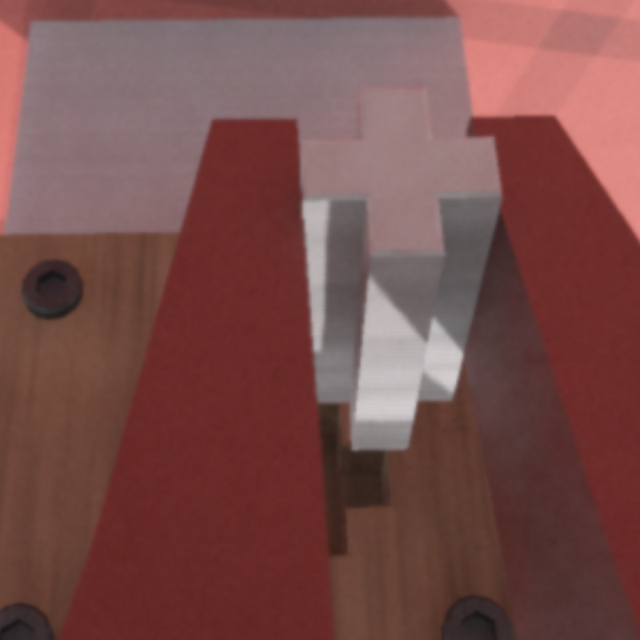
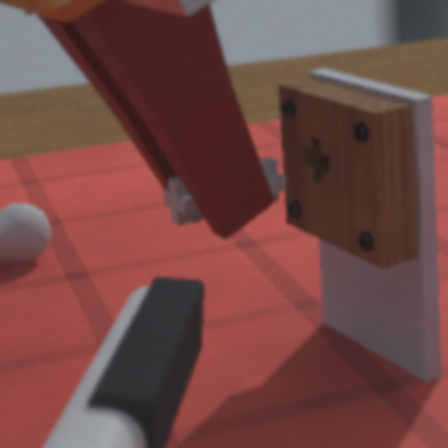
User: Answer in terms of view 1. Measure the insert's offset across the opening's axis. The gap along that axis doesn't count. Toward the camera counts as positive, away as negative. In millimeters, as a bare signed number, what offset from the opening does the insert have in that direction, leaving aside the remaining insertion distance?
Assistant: -4.2
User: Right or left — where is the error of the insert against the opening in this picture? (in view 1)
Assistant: Right
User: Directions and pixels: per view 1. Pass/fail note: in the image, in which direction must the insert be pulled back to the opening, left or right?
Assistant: Left
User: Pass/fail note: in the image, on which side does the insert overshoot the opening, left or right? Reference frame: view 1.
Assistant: Right
